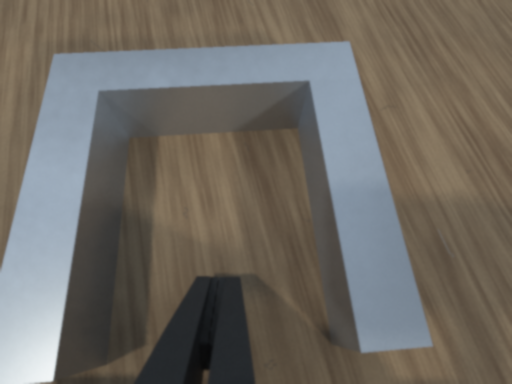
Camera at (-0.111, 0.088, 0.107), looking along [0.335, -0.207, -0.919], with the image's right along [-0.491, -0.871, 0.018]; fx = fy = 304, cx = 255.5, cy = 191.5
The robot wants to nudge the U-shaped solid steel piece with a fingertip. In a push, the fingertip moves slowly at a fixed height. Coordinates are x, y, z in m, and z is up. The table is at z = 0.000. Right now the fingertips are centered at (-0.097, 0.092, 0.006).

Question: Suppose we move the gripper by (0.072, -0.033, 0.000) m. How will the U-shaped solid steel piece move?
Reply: It slides along with almost no turn.

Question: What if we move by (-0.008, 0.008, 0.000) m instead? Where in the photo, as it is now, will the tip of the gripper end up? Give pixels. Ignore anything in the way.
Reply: (208, 323)

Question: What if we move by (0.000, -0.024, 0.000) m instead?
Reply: (282, 252)
